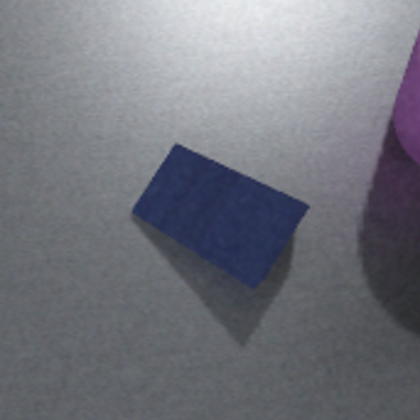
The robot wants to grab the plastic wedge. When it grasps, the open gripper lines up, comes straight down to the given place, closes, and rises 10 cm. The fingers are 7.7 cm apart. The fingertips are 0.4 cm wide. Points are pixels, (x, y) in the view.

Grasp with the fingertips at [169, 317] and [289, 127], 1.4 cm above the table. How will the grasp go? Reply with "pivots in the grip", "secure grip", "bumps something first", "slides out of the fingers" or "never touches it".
secure grip
